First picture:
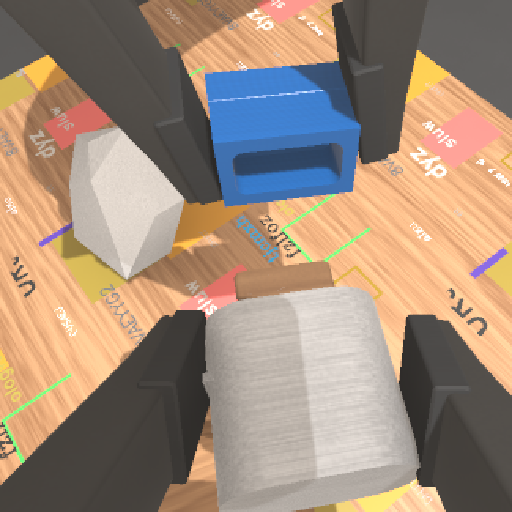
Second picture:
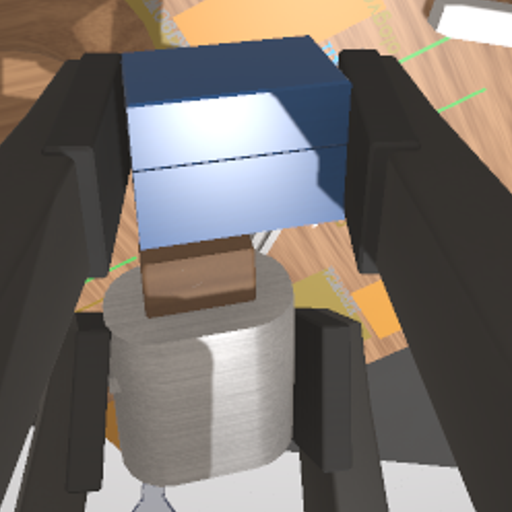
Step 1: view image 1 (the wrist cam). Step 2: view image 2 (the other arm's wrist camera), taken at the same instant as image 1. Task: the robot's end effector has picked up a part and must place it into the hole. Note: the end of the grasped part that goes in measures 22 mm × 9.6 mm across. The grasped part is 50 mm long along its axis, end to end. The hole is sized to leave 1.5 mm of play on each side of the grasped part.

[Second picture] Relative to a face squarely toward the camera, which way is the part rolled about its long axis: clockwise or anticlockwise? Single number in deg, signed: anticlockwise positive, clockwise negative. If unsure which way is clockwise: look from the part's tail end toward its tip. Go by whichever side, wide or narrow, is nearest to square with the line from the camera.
-6
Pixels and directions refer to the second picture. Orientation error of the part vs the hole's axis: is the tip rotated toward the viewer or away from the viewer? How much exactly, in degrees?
Away, 1°
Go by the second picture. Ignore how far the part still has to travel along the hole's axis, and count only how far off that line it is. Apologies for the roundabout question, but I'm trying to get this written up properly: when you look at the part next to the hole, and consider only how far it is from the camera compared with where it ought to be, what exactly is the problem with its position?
It's too far from the camera
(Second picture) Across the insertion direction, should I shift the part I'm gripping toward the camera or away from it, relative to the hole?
I should shift it toward the camera.
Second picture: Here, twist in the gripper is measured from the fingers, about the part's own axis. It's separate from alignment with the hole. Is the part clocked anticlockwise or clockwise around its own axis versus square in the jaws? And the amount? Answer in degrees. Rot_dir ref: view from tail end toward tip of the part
0°
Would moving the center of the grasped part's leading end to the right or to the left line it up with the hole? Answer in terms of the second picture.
Right
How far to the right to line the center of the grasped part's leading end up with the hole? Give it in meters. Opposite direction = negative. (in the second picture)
0.0070
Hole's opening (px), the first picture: (288, 169)
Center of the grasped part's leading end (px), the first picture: (282, 277)
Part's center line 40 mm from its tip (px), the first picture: (313, 441)
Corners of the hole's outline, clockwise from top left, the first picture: (230, 154), (344, 142), (340, 183), (237, 195)
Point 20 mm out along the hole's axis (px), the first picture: (303, 237)
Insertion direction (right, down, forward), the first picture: [-0.18, -0.85, 0.49]
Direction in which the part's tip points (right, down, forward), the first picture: [-0.19, -0.84, 0.51]
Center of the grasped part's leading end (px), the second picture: (195, 242)
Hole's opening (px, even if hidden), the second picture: (232, 198)
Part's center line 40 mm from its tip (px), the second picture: (205, 395)
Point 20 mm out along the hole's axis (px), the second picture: (235, 293)
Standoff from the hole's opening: 0.0193 m
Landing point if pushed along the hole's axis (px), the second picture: (190, 156)
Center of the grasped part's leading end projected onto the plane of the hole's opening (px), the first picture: (270, 215)
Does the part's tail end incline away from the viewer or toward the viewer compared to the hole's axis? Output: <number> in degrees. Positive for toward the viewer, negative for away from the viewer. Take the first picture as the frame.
1
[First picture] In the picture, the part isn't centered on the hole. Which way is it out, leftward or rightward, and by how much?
Leftward, 6.4 mm
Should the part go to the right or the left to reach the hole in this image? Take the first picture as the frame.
The right
